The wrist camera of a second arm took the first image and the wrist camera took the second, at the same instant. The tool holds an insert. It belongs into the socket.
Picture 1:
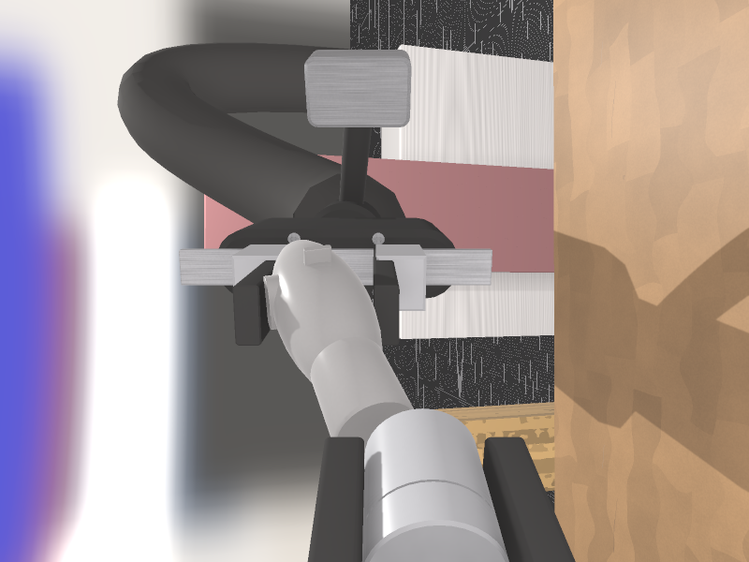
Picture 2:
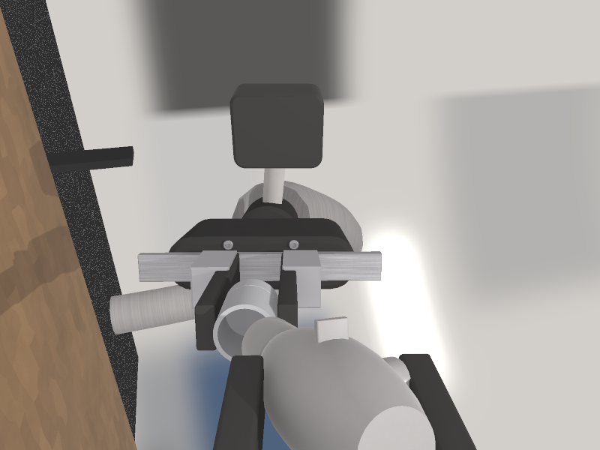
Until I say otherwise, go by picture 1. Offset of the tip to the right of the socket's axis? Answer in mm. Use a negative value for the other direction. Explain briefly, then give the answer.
Tip at x=377, y=434, socket at x=420, y=457
Gap along the axis ≈ 7.4 mm
Pushed straight in, it lands at x=377, y=457
Its miss has a component of 43.4 px left
Scale that way ≈ 5.23 px/mm
Offset = 43.4 / 5.23 = 8.3 mm
Answer: -8.3

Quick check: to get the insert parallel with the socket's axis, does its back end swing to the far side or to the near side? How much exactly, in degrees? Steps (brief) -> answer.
Tip at x=377, y=434
50 mm back along its center line: x=319, y=302
If it were straight, that would be at x=376, y=330
The difference has a component of 37.2 px to the near side
At about 3.24 px/mm, that's 37.2 / 3.24 = 11.5 mm
Its back end leans asin(11.5 / 50) = 13° that way, so its tip points to the far side
Answer: Far side, 13 degrees
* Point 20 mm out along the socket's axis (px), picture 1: x=413, y=400
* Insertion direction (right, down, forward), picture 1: [0.00, 0.34, -0.94]
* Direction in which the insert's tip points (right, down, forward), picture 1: [0.32, 0.51, -0.80]
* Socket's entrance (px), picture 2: x=245, y=334
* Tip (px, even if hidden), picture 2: x=268, y=344
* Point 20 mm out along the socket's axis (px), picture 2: x=238, y=364
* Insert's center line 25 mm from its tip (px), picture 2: x=294, y=366
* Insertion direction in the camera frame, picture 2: [-0.02, -0.19, 0.98]
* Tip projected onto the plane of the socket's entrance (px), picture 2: x=270, y=334
